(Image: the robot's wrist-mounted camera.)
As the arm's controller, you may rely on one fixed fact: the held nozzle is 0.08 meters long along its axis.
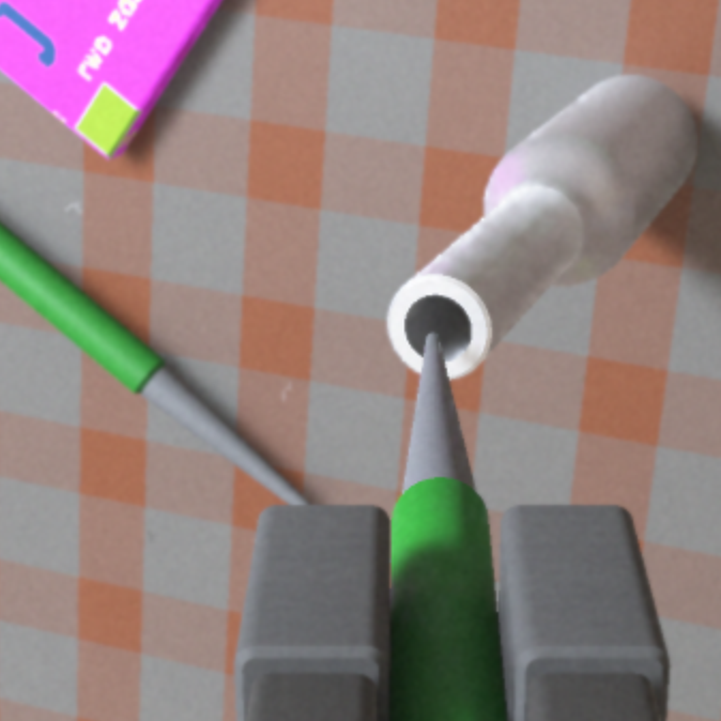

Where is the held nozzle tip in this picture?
(432, 339)
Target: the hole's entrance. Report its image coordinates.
(437, 328)
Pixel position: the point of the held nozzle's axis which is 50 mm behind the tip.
(443, 586)
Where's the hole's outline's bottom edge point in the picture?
(437, 362)
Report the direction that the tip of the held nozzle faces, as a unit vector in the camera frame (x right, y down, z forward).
[0.00, -0.39, 0.92]
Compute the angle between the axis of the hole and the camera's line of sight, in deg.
24°
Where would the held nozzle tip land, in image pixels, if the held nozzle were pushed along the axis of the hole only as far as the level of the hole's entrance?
(437, 334)
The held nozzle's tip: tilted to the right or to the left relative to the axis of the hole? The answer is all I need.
Left
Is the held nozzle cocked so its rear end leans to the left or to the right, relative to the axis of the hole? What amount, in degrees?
Right, 18°
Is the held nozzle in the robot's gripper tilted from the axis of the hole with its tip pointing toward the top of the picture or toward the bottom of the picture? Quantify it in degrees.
Up, 3°
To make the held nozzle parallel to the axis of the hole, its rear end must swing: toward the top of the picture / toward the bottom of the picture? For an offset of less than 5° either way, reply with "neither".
neither
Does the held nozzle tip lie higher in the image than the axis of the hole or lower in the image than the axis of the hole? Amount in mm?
Lower, 0.6 mm
